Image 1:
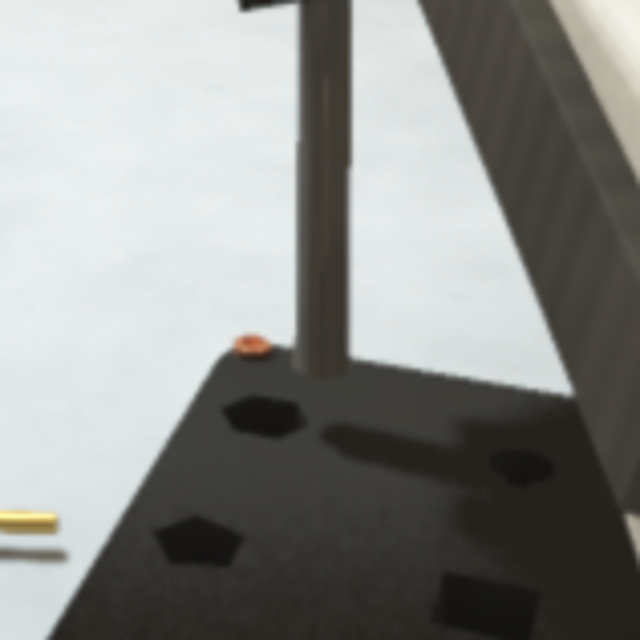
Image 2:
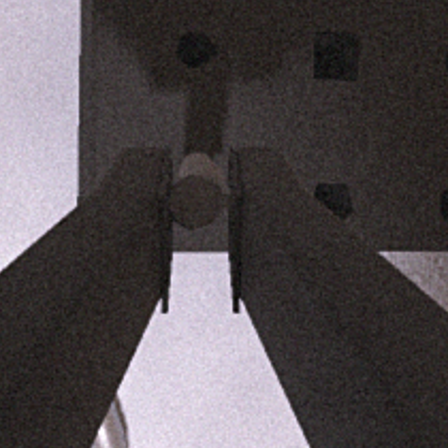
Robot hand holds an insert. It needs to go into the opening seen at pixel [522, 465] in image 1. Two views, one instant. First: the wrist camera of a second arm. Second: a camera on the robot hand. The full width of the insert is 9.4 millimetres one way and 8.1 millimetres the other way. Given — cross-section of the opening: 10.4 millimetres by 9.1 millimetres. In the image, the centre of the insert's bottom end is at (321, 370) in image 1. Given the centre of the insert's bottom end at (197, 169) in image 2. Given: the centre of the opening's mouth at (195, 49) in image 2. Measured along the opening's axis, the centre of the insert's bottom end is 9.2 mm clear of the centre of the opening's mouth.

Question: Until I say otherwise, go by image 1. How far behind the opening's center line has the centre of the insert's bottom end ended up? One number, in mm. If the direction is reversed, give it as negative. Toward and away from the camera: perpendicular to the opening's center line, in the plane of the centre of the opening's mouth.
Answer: 5.4
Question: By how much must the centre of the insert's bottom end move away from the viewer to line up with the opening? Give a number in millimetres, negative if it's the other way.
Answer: -5.4
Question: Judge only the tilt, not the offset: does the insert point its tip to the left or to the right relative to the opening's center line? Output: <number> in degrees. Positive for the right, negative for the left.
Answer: 0
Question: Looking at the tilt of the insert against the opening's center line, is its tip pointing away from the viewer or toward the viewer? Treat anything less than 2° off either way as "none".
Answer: Toward
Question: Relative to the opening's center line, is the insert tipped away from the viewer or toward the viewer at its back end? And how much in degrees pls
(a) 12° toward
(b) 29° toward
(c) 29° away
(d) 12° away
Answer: d
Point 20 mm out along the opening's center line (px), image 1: (524, 339)
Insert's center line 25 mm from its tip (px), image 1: (323, 206)
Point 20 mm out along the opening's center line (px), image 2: (212, 40)
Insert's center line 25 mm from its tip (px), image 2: (197, 177)
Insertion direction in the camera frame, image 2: [-0.20, -0.06, 0.98]
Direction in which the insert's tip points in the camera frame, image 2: [0.00, -0.09, 1.00]
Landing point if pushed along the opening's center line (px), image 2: (190, 168)
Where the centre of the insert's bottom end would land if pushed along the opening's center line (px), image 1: (321, 425)
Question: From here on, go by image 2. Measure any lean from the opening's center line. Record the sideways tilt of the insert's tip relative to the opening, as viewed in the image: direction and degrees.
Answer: Right, 12°
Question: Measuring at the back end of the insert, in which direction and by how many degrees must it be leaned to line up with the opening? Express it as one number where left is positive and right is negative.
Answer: -12°
